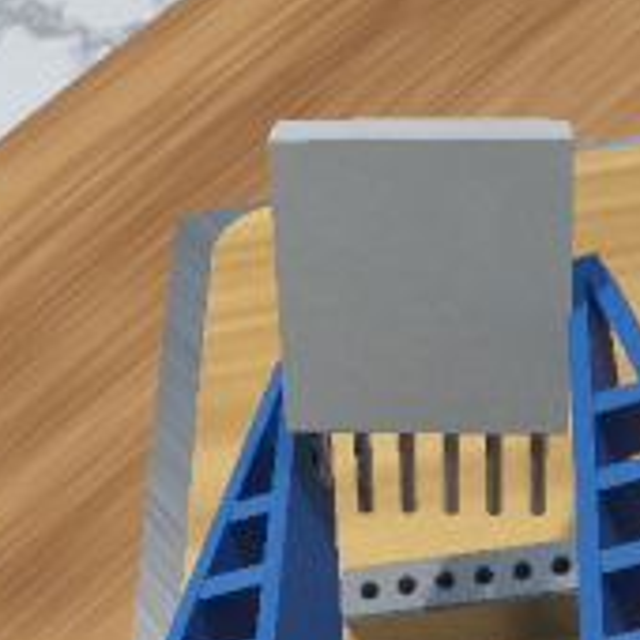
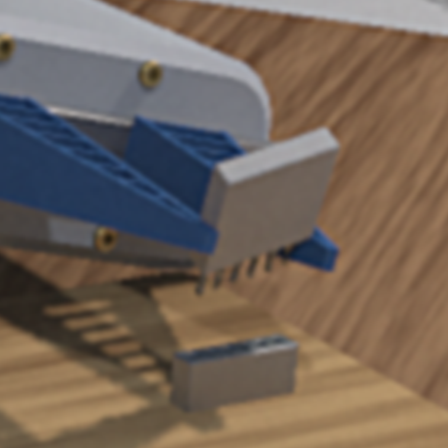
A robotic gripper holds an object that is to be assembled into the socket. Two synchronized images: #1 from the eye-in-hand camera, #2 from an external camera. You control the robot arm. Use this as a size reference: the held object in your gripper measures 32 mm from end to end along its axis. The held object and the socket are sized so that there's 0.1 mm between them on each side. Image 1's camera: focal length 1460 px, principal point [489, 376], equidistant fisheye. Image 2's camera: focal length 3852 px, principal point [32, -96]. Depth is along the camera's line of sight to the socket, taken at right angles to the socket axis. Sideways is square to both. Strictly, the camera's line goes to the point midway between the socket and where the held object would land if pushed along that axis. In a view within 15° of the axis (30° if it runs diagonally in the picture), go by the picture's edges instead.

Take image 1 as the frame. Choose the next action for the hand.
Tilt the object's top 21 degrees left and 24 degrees toward the camera, pivoting on its tip. Then slide it straight in.
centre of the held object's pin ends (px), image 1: [430, 510]
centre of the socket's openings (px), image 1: [464, 577]
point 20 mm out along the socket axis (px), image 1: [407, 464]
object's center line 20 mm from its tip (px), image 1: [425, 284]
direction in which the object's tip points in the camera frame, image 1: [0.00, 0.90, 0.44]
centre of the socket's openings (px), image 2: [236, 347]
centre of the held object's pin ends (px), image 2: [241, 277]
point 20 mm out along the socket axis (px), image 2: [245, 237]
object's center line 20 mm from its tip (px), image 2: [263, 202]
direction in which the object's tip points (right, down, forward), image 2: [-0.15, 0.70, 0.70]
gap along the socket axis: 12.7 mm
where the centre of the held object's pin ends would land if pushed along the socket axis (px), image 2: [236, 347]
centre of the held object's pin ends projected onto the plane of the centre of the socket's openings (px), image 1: [463, 578]
